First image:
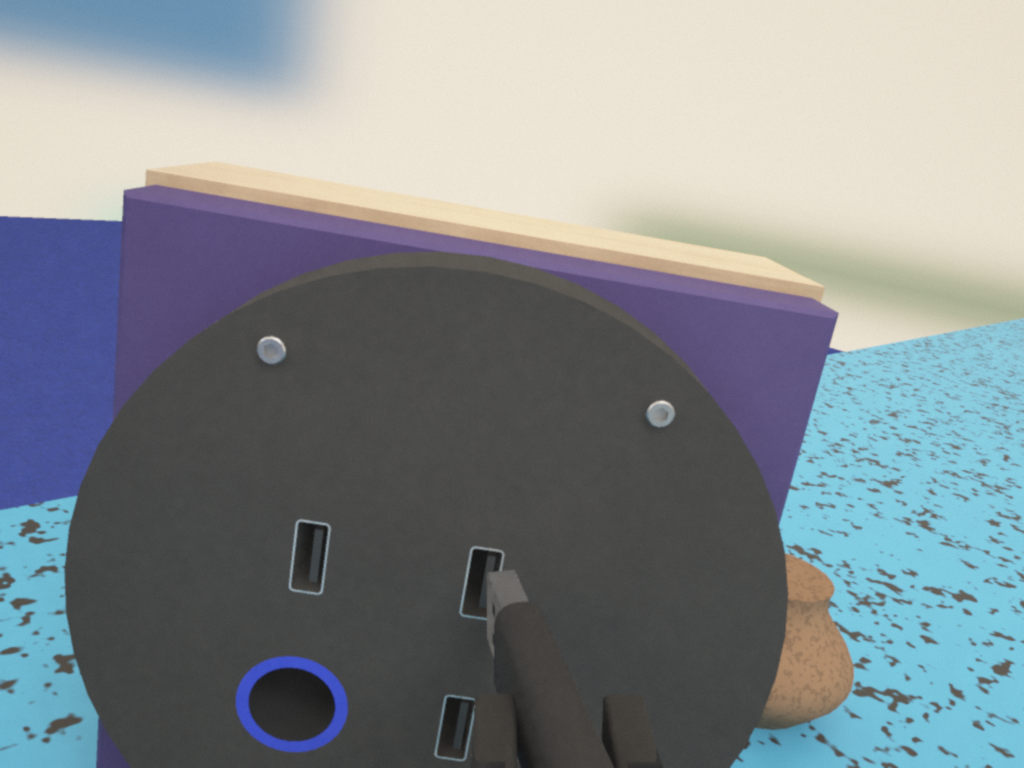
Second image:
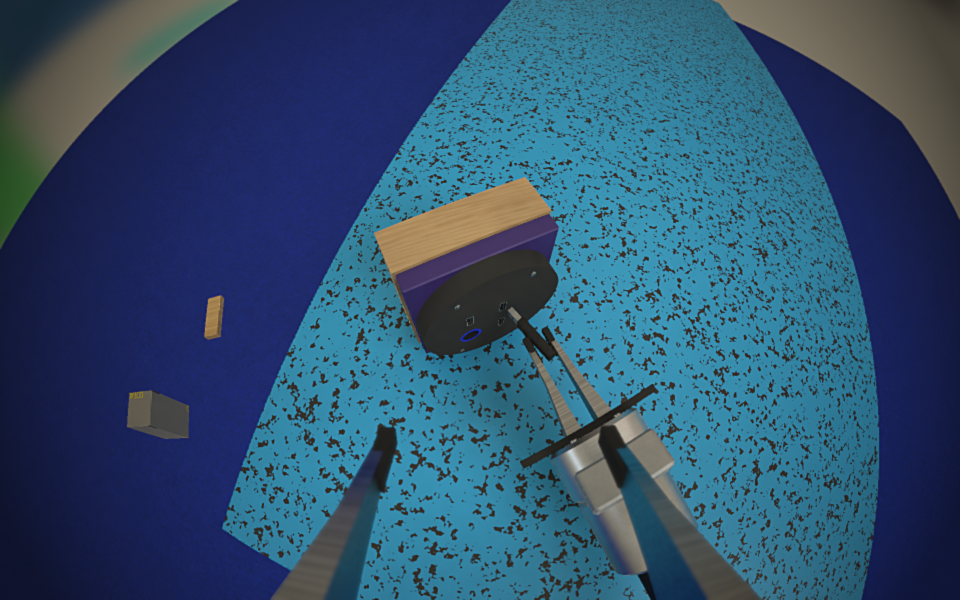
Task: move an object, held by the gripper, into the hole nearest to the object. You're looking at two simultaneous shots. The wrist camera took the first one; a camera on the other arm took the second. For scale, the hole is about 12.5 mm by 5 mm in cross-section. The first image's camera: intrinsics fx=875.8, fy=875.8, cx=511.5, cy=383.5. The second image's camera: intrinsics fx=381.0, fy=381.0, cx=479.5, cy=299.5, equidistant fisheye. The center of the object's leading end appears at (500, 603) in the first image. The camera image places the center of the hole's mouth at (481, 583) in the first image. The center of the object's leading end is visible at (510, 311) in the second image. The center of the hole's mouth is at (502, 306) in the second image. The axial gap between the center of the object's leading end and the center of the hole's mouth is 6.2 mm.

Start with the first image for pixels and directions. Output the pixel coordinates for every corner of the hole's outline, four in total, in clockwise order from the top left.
(472, 547), (502, 552), (490, 618), (461, 614)

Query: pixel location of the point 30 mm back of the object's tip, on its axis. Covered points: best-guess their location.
(549, 729)

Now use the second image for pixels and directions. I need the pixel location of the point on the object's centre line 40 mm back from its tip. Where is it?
(544, 348)

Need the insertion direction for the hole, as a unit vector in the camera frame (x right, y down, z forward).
[-0.44, -0.80, 0.42]

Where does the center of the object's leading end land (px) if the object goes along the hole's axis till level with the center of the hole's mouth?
(506, 304)

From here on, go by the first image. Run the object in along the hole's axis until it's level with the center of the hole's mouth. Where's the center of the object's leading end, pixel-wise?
(500, 584)

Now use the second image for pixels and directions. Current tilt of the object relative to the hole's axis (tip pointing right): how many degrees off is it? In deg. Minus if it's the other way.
-12.0

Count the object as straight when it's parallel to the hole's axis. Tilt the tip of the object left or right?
Right

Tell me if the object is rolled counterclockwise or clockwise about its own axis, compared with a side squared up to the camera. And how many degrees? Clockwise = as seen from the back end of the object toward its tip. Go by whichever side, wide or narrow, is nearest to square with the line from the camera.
Hard to tell from this view: probably between 30.0 deg clockwise and 1.0 deg counterclockwise. I'd look again from closer, or from another side.

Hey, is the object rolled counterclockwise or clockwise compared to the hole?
Counterclockwise
